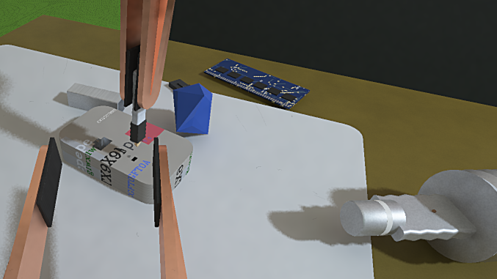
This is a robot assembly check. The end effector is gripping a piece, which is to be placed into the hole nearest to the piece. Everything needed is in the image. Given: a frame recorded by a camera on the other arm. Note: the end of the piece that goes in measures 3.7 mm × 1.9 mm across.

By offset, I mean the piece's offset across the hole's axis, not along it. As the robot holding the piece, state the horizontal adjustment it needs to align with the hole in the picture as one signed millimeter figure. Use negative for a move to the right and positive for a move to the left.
+1.7 mm
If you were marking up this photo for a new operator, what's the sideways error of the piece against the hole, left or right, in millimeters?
Right, 1.7 mm
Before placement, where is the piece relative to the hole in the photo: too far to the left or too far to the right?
It's too far to the right.
